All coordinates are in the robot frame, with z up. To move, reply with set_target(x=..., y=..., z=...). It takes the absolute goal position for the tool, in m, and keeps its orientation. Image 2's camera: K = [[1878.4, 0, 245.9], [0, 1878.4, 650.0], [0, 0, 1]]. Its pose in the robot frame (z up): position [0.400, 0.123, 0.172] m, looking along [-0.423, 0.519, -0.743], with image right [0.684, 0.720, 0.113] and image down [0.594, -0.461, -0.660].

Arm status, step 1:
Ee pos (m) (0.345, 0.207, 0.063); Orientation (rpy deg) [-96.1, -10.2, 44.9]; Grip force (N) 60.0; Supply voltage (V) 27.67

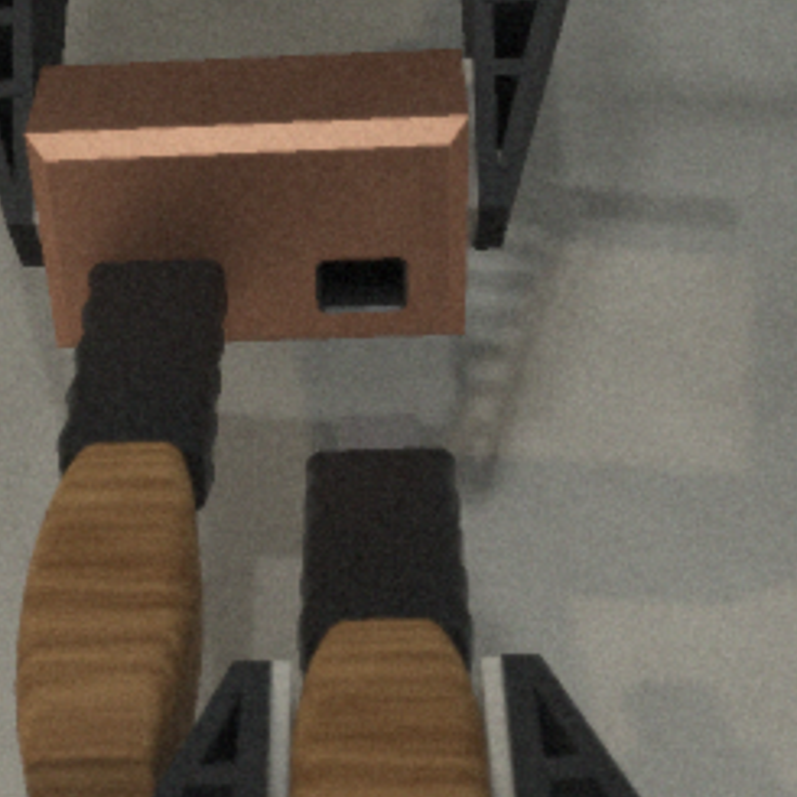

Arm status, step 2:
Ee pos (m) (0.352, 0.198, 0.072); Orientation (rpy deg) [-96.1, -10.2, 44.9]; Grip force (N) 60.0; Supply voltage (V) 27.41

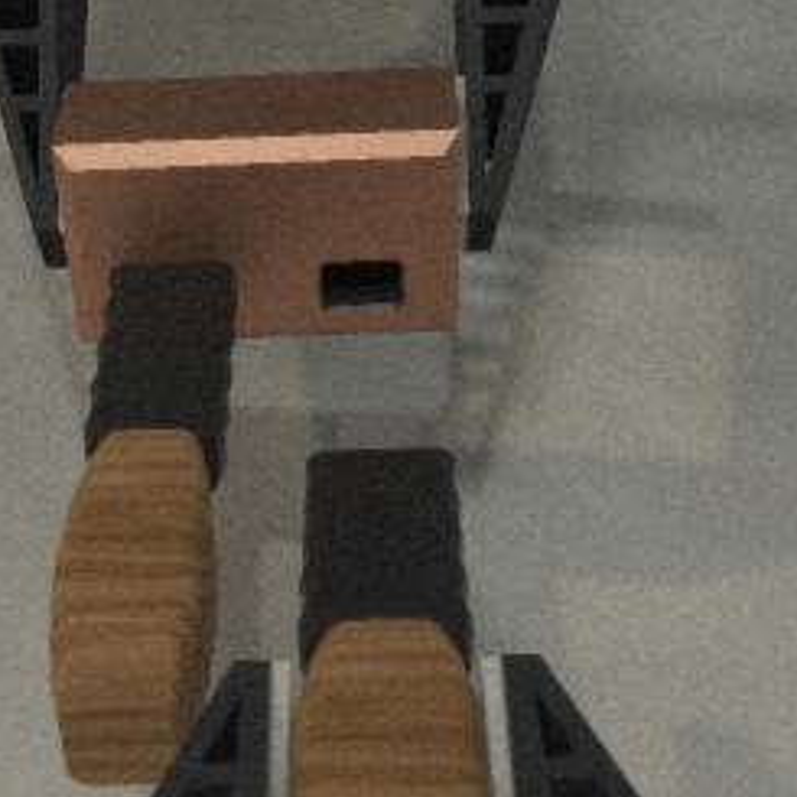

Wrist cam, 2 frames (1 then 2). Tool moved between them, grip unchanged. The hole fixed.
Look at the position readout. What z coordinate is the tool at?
0.072 m

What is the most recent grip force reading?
60.0 N

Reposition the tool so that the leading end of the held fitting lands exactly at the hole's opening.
set_target(x=0.333, y=0.216, z=0.069)

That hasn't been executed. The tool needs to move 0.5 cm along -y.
set_target(x=0.352, y=0.193, z=0.072)
